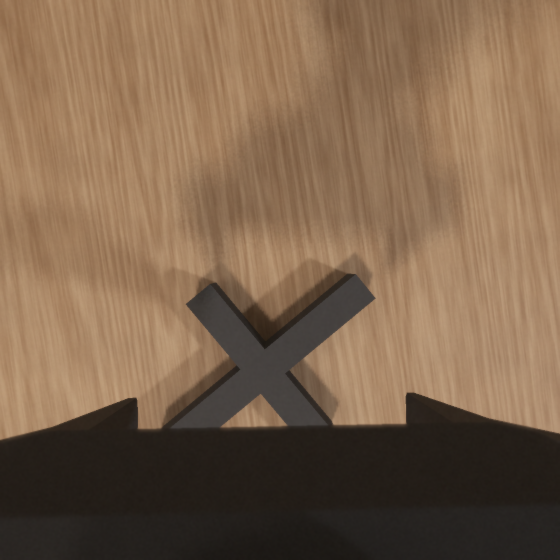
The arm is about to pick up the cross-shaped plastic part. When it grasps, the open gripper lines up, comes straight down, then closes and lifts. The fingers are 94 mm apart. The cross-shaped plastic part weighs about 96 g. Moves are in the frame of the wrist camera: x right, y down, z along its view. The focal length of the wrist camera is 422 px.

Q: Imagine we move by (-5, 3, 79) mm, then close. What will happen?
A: The fingers miss it, and close on air.
